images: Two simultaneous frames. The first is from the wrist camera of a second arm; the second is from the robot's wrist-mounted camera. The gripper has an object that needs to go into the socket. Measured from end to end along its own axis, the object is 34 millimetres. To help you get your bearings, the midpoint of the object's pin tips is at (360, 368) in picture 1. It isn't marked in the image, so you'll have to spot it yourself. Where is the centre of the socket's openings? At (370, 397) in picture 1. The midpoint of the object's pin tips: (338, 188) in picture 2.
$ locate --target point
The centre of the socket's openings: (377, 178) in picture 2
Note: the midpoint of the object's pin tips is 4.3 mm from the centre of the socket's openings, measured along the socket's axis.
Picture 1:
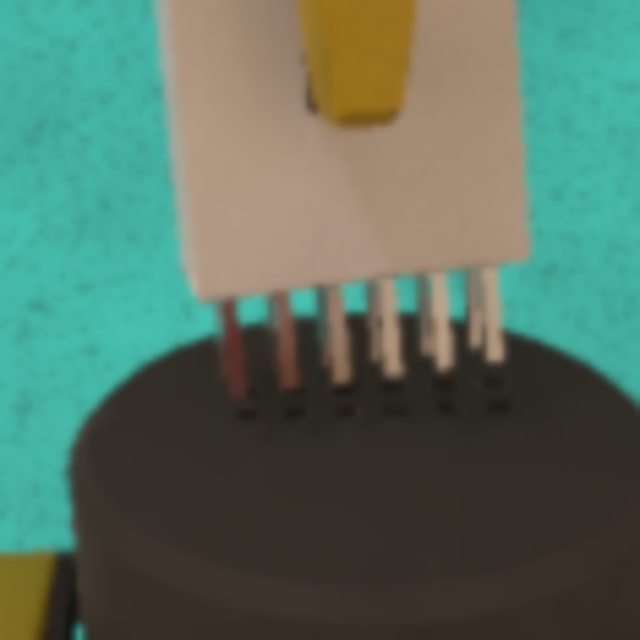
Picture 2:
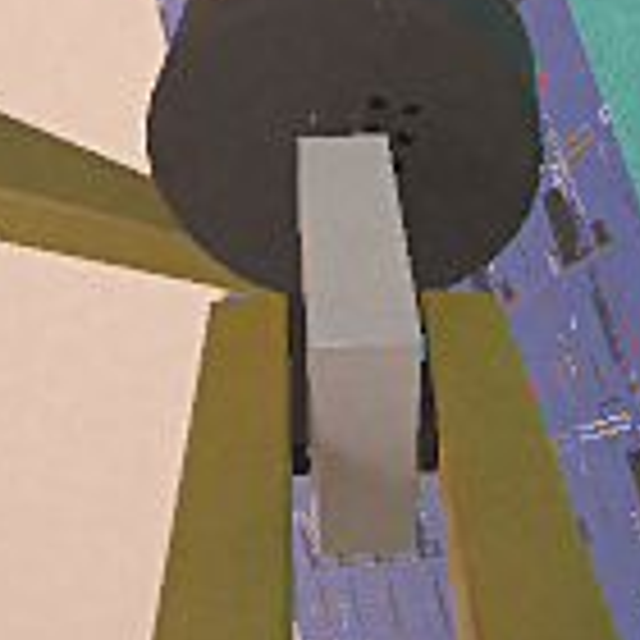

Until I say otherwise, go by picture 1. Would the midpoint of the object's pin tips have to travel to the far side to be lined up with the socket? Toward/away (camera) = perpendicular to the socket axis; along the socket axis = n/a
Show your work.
Picture 1: tip at (360, 368), socket at (370, 397)
Picture 2: tip at (338, 188), socket at (377, 178)
Let g be the gap along the axis, d the offset away from picture 1's camera, and s the offset to the right in picture 1
s ≈ -0.7 mm
In picture 1 it looks 2.0 mm out along the axis: 0.89 g + 0.46 d = 2.0
In picture 2 it looks -3.7 mm across the axis (right is positive): 0.98 d - 0.18 s = -3.7
Solving: g = 4.3 mm, d = -3.9 mm
Final answer: yes
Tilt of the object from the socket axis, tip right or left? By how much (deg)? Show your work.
Tip at (360, 368)
10 mm back along its center line: (348, 225)
If it were straight, that would be at (356, 230)
The difference has a component of 8.1 px left
At about 15.17 px/mm, that's 8.1 / 15.17 = 0.5 mm
Its back end leans asin(0.5 / 10) = 3° that way, so its tip points right
Final answer: right, 3°
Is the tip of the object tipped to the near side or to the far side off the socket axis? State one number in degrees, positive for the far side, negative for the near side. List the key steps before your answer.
If it were straight, the object would be seen about 64° from end-on
It's seen about 71° from end-on
Its back end leans 71 - 64 = 7° to the far side, so its tip points to the near side
Final answer: -7
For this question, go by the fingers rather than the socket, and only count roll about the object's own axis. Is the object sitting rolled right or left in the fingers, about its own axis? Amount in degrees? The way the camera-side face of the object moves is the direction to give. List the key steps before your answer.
Across its tip, its midline runs from (225, 386) to (492, 350)
Square in the fingers, that would run from (225, 386) to (491, 349)
So it's rolled about 0°
Final answer: 0°
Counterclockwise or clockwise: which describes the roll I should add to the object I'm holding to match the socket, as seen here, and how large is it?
Clockwise, 11°.
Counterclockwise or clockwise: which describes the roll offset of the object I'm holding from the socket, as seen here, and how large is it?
Counterclockwise, 11°.
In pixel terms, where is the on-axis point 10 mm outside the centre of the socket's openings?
(367, 267)
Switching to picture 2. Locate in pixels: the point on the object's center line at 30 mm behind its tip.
(362, 413)
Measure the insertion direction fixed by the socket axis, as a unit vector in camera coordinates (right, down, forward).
[0.15, -0.48, 0.87]
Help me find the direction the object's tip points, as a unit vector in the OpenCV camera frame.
[0.01, -0.46, 0.89]
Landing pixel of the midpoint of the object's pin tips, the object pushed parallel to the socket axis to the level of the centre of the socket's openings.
(341, 163)
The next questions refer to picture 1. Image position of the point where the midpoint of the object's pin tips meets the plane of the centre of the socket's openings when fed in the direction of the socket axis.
(361, 424)
